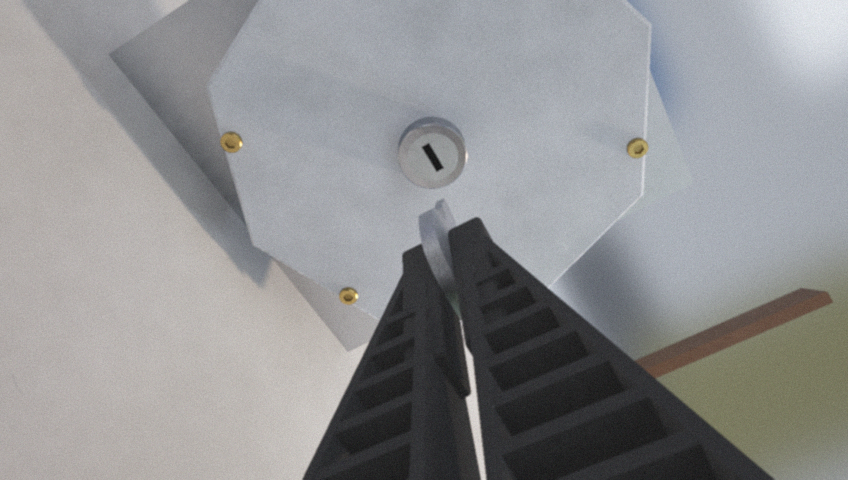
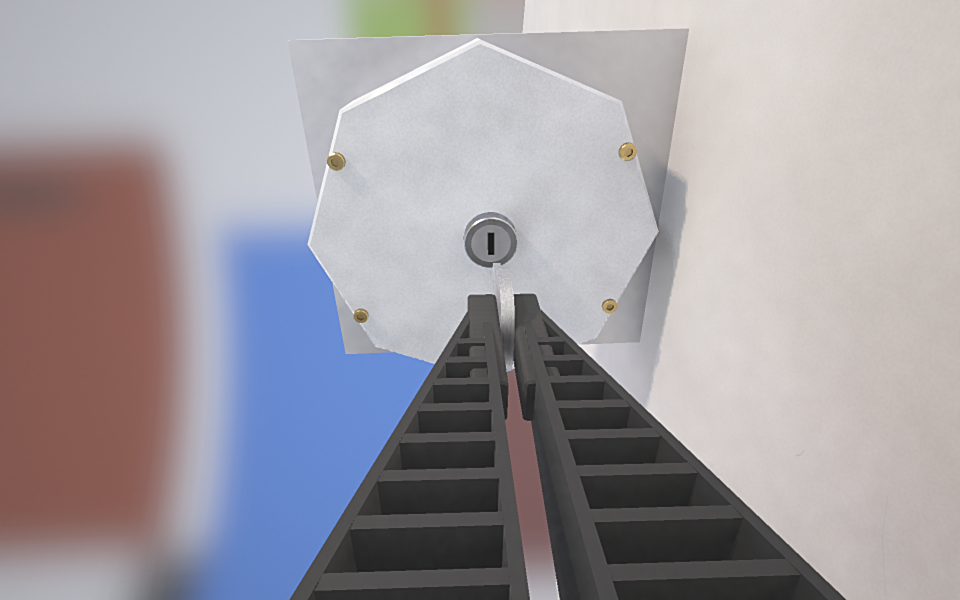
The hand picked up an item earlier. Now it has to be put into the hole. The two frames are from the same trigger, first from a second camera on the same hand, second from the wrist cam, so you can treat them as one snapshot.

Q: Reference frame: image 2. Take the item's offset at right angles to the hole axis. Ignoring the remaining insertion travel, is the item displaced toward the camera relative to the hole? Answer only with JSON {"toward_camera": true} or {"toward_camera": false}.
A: {"toward_camera": true}
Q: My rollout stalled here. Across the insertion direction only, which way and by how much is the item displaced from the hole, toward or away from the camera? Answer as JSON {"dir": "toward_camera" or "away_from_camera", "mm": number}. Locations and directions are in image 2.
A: {"dir": "toward_camera", "mm": 2}
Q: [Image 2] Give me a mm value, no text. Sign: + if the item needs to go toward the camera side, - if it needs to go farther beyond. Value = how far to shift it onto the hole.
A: -2
